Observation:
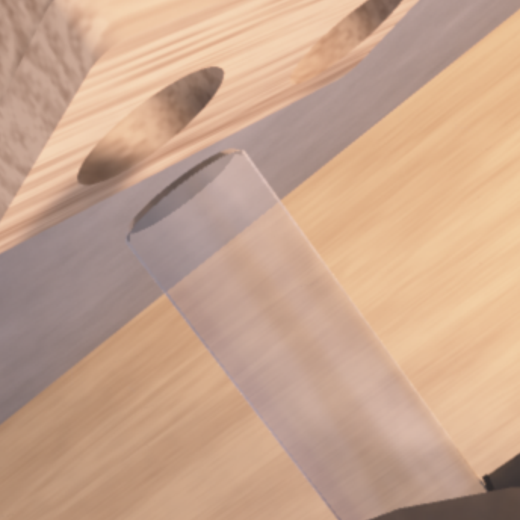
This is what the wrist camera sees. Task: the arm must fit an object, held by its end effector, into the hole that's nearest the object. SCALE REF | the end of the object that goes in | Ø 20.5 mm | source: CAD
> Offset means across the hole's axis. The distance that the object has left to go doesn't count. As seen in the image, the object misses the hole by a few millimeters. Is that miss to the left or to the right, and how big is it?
To the left, 1.9 mm
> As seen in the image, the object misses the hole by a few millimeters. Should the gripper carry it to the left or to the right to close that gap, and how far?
To the right, 1.9 mm
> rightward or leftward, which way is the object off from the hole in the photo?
leftward
